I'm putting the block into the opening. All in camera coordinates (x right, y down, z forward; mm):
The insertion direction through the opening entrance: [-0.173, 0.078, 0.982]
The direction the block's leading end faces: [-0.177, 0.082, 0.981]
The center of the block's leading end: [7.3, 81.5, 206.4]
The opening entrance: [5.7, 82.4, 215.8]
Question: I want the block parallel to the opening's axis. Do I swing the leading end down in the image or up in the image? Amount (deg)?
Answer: 0°
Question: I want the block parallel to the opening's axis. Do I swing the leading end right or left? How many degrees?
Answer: 0°
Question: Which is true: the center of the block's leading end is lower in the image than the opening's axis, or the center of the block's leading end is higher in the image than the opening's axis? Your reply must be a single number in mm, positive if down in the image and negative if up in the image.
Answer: -0.1
